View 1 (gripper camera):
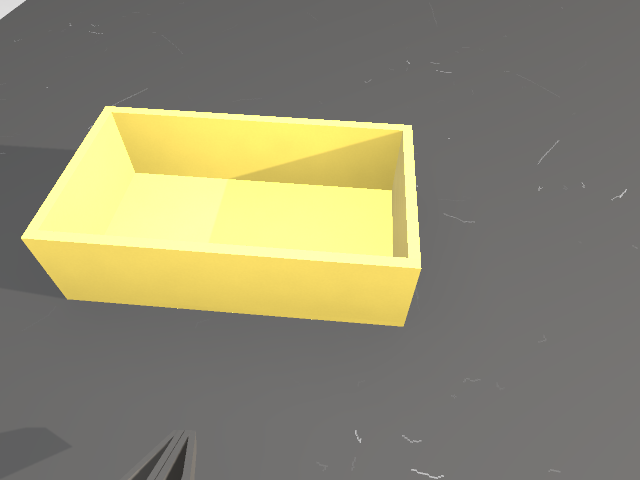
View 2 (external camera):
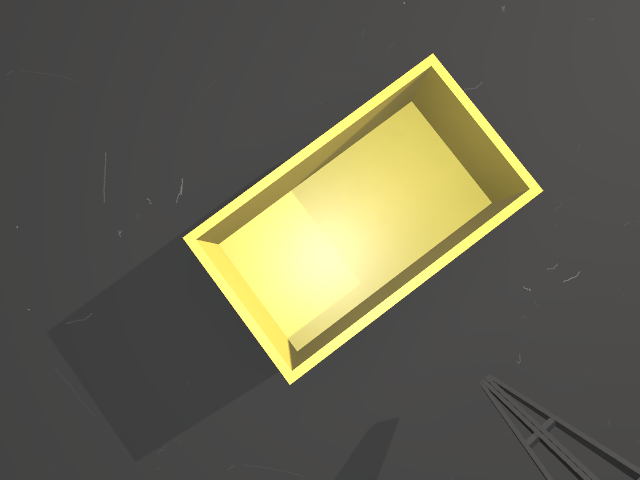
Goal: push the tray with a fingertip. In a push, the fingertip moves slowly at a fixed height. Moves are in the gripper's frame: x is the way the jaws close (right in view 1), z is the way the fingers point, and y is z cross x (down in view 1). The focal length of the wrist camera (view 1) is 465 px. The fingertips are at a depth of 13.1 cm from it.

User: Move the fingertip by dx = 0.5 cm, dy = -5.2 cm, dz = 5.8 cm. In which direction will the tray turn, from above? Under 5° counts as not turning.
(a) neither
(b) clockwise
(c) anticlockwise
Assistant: a

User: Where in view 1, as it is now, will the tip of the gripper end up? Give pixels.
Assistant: (236, 231)

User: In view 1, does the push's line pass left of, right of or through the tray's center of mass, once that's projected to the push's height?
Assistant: Through it

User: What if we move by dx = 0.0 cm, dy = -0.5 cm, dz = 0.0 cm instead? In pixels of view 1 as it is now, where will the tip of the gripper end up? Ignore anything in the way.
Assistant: (184, 424)

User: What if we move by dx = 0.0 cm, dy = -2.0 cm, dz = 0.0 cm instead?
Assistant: (181, 371)

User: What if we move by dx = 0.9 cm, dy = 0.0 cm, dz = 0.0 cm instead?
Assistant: (217, 440)
